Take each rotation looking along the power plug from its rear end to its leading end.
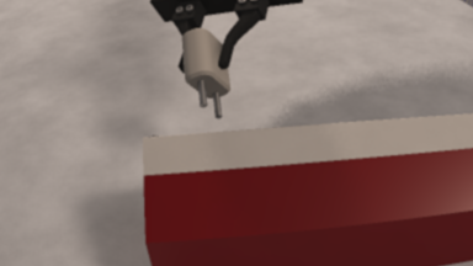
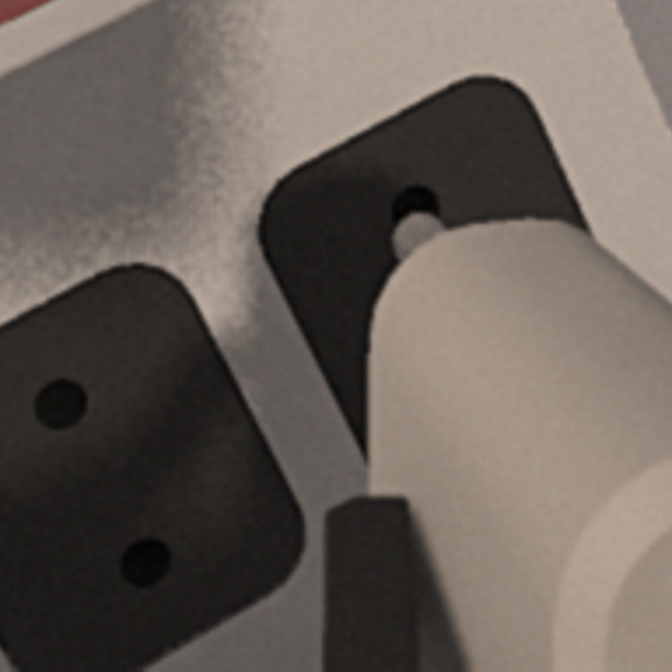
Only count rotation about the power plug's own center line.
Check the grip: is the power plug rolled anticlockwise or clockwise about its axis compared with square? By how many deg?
0 deg
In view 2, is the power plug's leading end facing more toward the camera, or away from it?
away
